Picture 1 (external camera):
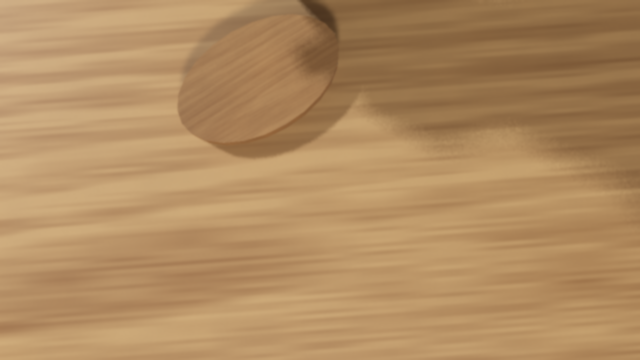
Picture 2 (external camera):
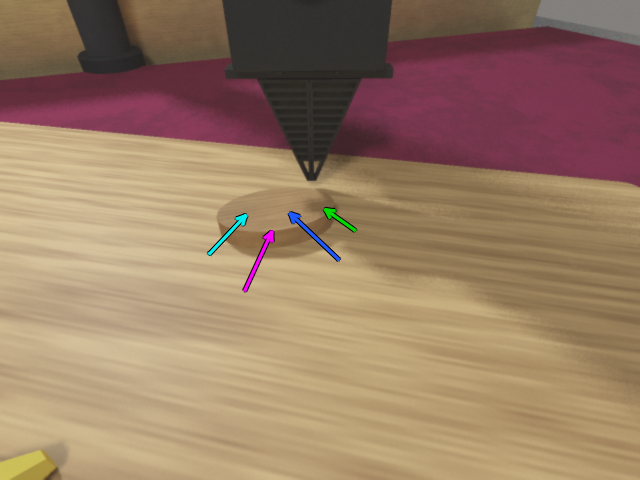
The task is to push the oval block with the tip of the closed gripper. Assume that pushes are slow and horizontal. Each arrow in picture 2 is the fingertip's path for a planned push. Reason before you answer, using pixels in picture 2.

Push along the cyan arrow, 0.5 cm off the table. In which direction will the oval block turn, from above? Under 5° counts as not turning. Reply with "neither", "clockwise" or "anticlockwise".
Center of mass: (277, 216)
Path: (209, 253) to (245, 215)
Looking along the push, its line passes 2.2 cm left of the center of mass.
Pushing on the left turns it clockwise.
Answer: clockwise
